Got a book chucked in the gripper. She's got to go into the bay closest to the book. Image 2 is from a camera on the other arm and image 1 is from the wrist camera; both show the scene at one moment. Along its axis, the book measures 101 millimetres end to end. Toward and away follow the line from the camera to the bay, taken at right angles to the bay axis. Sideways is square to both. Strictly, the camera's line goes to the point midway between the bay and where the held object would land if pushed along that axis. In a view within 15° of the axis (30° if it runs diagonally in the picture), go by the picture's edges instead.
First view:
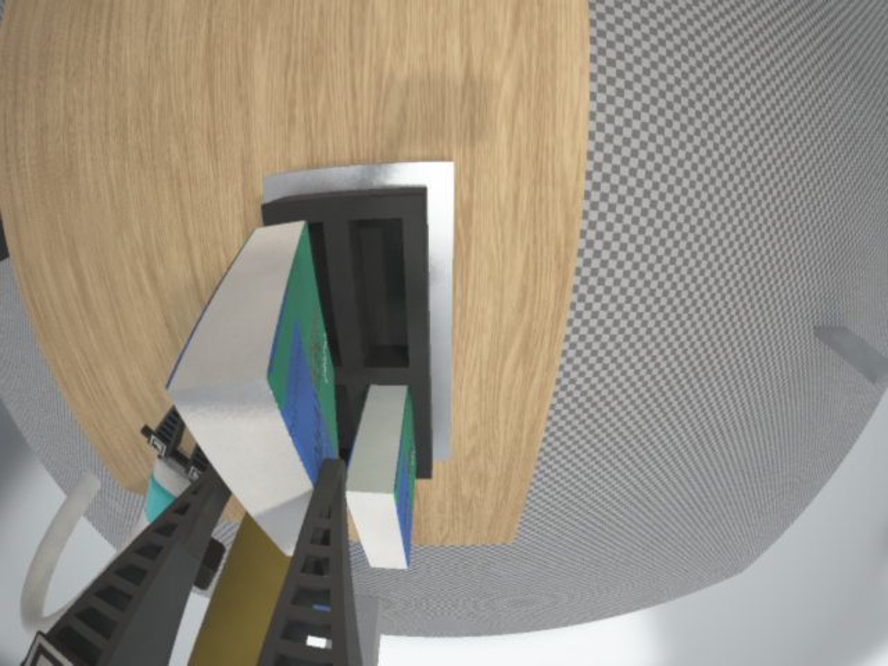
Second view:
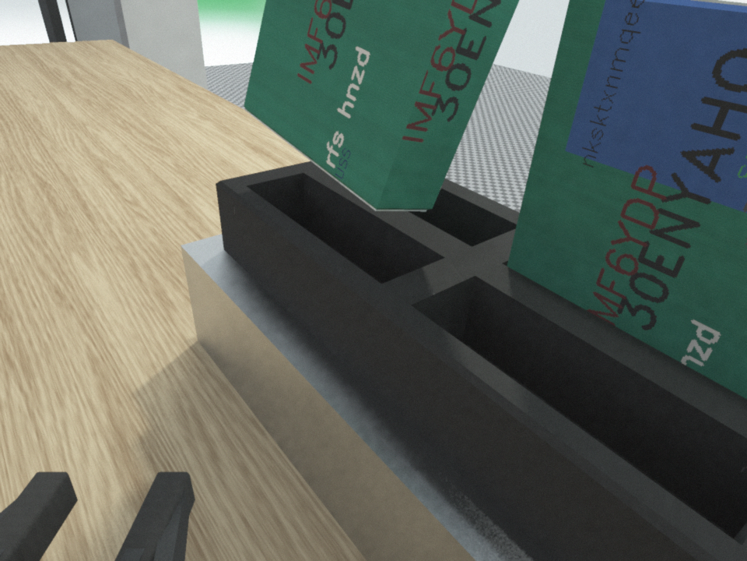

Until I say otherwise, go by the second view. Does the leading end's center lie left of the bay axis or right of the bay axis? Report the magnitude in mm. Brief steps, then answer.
Leading end at (328, 157), bay at (335, 218)
Gap along the axis ≈ 20.0 mm
Pushed straight in, it lands at (328, 210)
Its miss has a component of 7.0 px left
Scale that way ≈ 2.81 px/mm
Offset = 7.0 / 2.81 = 2.5 mm
So: 2.5 mm left
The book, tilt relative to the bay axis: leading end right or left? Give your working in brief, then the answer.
Leading end at (328, 157)
30 mm back along its center line: (355, 66)
If it were straight, that would be at (328, 62)
The difference has a component of 26.9 px right
At about 3.24 px/mm, that's 26.9 / 3.24 = 8.3 mm
Its tail end leans asin(8.3 / 30) = 16° that way, so its leading end points left
So: Left
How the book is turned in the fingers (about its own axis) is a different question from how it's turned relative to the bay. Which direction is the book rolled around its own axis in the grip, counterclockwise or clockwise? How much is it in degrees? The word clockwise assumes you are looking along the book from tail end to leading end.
1° clockwise
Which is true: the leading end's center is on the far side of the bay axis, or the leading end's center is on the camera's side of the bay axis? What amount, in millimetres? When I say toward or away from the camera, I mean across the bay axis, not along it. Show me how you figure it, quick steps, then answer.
The second view: leading end at (328, 157), bay at (335, 218)
The first view: leading end at (295, 306), bay at (308, 300)
Let g be the gap along the axis, d the offset away from the second view's camera, and s the offset to the right in the second view
s ≈ -2.5 mm
In the second view it looks 20.5 mm out along the axis: 0.89 g + 0.45 d = 20.5
In the first view it looks 5.9 mm out along the axis: 0.52 g - 0.84 d - 0.15 s = 5.9
Solving: g = 20.1 mm, d = 5.9 mm
So: 5.9 mm to the far side
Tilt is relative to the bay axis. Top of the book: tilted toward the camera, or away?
Away
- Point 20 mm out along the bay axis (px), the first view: (295, 317)
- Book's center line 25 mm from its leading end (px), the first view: (290, 335)
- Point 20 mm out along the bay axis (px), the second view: (335, 163)
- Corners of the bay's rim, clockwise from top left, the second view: (246, 185), (303, 172), (445, 257), (381, 284)
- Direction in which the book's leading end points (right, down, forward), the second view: [-0.32, 0.83, 0.45]
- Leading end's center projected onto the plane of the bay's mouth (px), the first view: (309, 290)
